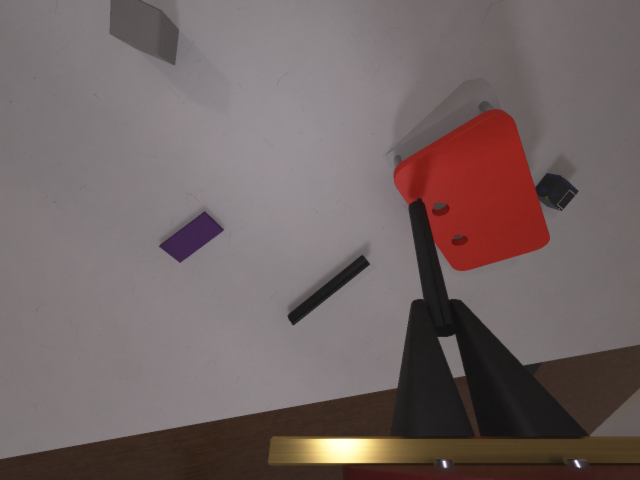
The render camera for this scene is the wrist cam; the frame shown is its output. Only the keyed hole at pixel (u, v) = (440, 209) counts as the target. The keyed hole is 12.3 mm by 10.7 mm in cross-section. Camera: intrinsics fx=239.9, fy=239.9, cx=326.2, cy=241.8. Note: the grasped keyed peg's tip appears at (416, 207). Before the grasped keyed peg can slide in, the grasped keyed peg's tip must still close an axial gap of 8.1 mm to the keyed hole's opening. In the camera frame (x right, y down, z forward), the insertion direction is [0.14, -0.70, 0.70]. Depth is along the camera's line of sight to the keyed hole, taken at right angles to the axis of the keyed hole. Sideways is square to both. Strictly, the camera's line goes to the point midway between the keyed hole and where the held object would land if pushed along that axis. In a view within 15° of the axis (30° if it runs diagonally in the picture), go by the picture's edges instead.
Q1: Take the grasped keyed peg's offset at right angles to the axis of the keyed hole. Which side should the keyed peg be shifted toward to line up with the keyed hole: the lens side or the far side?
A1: the far side
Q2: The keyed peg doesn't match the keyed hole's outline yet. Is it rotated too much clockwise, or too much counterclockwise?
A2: It's rotated too much clockwise.
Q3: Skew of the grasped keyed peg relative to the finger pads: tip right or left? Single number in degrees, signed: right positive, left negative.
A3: 8
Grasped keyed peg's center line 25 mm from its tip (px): (422, 233)
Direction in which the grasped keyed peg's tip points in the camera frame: [0.14, -0.70, 0.70]
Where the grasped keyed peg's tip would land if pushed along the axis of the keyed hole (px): (415, 199)
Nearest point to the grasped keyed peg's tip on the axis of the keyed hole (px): (443, 217)
